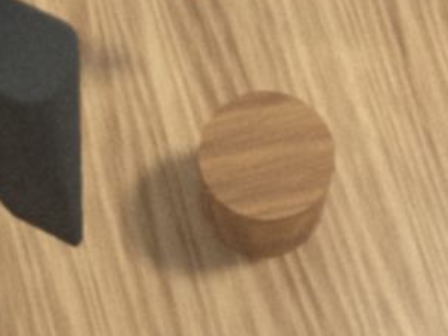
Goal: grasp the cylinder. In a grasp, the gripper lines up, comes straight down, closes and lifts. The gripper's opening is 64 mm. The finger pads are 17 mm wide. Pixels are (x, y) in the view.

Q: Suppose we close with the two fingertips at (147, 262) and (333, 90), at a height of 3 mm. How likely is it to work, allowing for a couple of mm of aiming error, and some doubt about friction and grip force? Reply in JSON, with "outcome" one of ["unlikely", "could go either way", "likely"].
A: {"outcome": "likely"}
